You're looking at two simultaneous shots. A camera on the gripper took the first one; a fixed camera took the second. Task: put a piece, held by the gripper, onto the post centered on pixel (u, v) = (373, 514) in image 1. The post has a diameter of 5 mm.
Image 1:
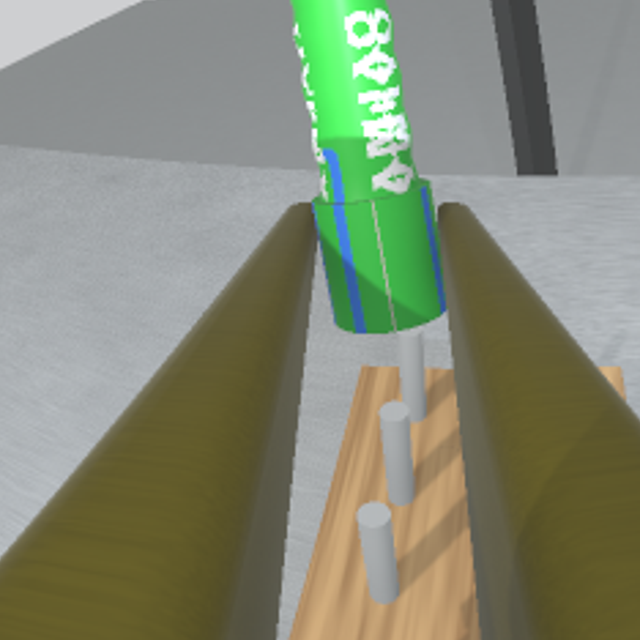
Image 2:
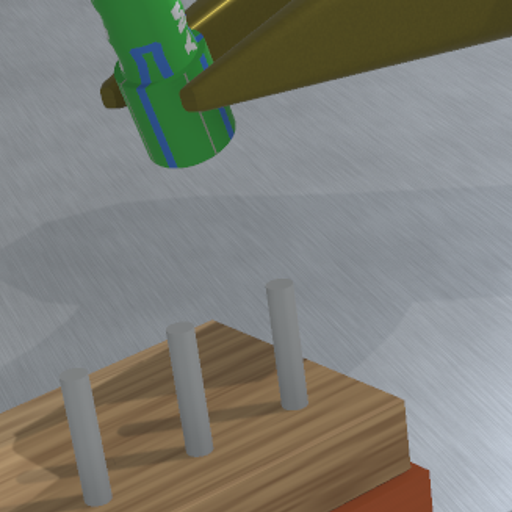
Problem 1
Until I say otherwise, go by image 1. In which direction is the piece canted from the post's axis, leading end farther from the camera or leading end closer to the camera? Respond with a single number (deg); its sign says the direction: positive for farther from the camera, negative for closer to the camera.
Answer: -21
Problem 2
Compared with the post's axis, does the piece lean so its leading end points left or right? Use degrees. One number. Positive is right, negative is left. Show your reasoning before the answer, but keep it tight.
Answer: Leading end at (392, 313)
30 mm back along its center line: (354, 97)
If it were straight, that would be at (376, 114)
The difference has a component of 18.7 px left
At about 8.05 px/mm, that's 18.7 / 8.05 = 2.3 mm
Its back end leans asin(2.3 / 30) = 4° that way, so its leading end points right
Answer: 4
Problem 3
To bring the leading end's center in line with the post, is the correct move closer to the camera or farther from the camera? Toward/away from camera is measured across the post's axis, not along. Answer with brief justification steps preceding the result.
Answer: Image 1: leading end at (392, 313), post at (373, 514)
Image 2: leading end at (192, 138), post at (279, 284)
Let g be the gap along the axis, d the offset away from image 1's camera, and s the offset to the right in image 1
s ≈ 5.6 mm
In image 1 it looks 27.0 mm out along the axis: 0.59 g + 0.81 d - 0.03 s = 27.0
In image 2 it looks 26.7 mm out along the axis: 0.92 g - 0.29 d + 0.26 s = 26.7
Solving: g = 30.9 mm, d = 11.0 mm
Answer: Closer
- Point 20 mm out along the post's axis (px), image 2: (265, 180)
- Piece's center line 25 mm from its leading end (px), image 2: (143, 19)
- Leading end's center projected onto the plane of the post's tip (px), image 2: (216, 302)
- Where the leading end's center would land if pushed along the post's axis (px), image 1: (404, 457)
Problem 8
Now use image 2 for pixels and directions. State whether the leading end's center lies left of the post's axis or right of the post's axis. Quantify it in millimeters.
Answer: Left, 11.6 mm
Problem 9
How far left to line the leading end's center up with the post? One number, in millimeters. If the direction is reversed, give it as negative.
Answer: -11.6
